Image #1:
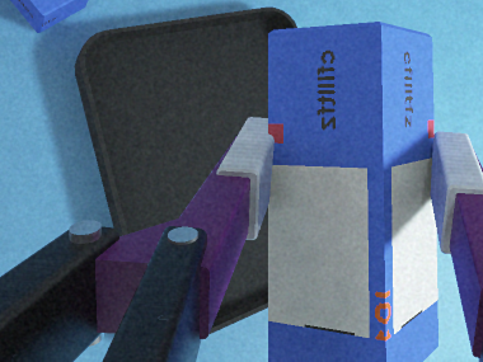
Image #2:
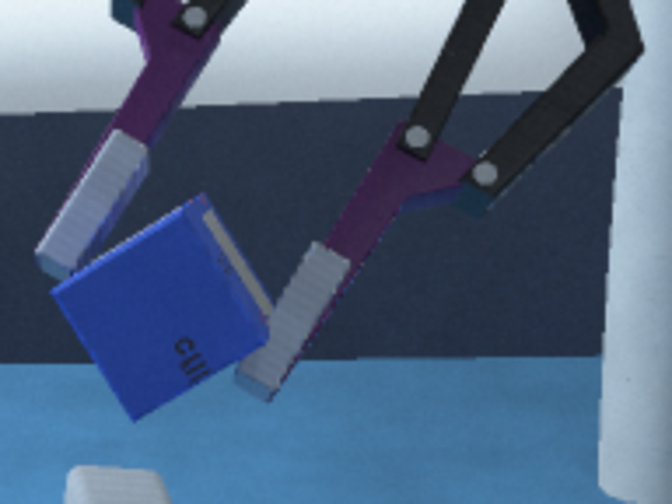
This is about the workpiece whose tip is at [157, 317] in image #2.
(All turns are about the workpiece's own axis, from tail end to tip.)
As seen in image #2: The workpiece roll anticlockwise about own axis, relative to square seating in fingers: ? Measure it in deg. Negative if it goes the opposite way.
-28
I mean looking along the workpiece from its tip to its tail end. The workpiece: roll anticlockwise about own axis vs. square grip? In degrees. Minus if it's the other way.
-28
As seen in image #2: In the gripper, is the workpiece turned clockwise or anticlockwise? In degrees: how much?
clockwise, 28 deg
